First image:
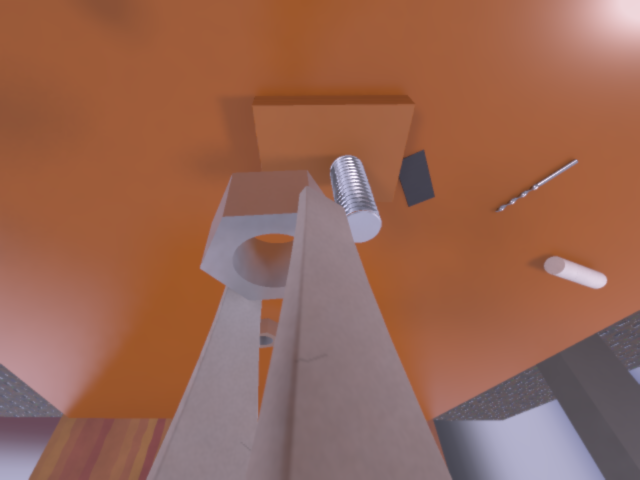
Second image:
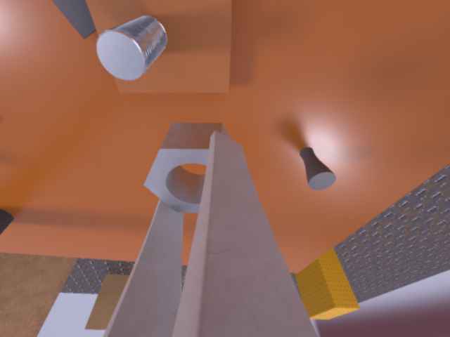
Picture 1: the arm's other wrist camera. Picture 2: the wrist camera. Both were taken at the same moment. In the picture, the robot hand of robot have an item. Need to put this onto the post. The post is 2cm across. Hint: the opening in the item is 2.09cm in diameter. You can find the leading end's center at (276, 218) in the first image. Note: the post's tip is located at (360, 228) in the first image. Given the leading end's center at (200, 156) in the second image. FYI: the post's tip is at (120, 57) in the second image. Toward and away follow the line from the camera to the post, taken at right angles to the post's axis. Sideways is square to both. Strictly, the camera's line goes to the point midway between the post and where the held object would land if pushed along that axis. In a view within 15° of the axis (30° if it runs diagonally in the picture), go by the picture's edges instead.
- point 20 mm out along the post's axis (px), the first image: (368, 261)
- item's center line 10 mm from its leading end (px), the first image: (276, 243)
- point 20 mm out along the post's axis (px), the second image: (99, 72)
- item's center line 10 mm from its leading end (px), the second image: (197, 172)
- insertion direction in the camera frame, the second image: [-0.03, -0.68, 0.73]
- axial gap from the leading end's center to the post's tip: 29 mm
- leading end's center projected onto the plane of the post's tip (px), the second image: (203, 122)
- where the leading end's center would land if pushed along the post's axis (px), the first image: (281, 168)

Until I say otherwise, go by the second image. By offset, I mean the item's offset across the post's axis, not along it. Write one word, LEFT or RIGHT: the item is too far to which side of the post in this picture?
RIGHT

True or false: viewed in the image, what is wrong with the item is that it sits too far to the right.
True

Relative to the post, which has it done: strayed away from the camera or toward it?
away

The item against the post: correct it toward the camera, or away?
toward the camera
